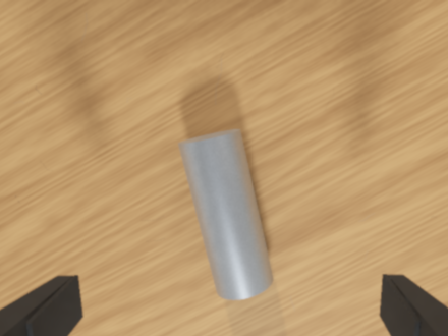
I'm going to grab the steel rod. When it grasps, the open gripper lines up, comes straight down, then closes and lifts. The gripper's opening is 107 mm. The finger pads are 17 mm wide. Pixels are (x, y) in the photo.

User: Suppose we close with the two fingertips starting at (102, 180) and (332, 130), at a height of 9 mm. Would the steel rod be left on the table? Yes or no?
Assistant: No
